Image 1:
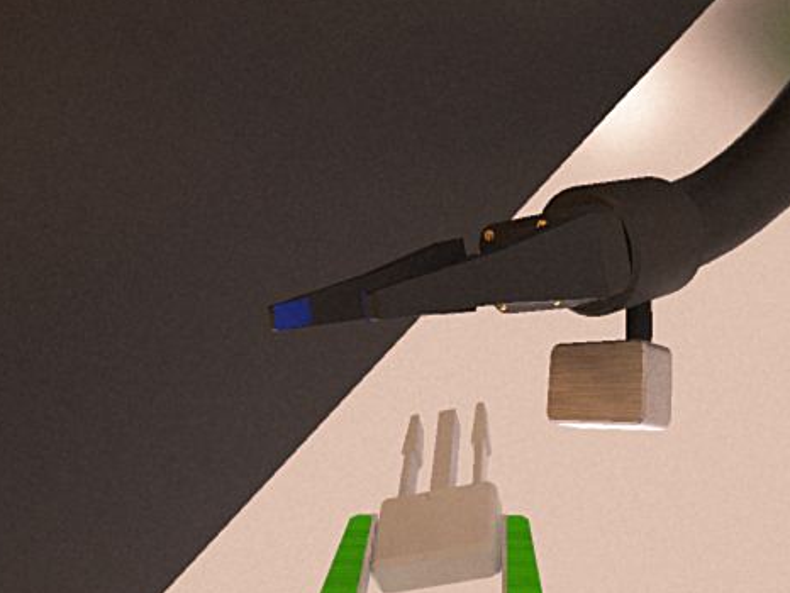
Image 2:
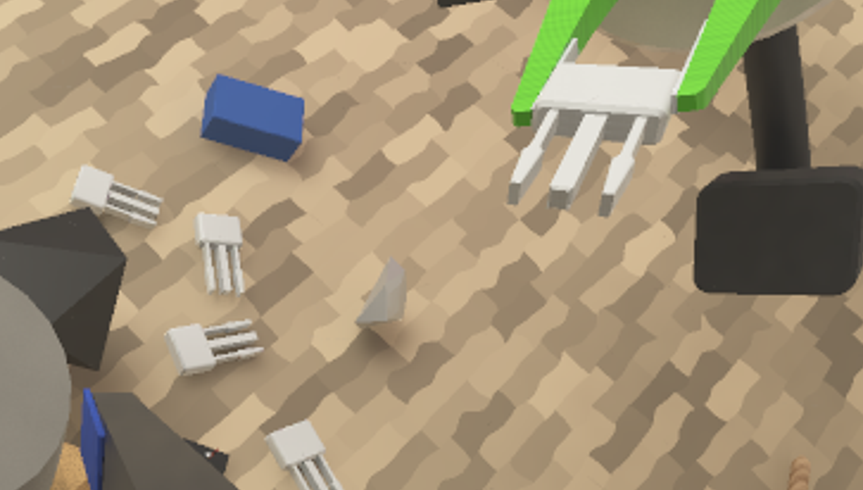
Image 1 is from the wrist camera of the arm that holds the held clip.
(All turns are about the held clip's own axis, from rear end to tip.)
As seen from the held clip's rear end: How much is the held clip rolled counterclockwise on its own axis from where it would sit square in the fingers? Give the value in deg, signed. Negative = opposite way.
13
